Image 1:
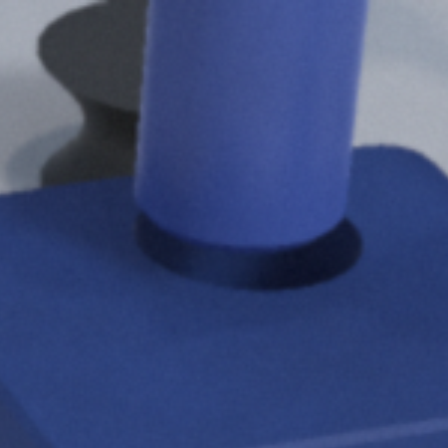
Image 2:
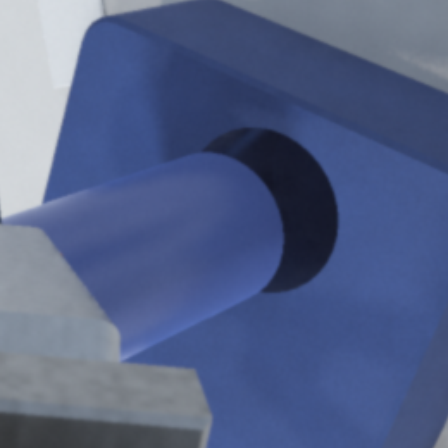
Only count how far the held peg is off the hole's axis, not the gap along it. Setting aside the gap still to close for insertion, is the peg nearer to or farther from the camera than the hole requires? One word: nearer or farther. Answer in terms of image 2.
farther
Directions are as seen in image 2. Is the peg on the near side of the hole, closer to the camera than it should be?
No
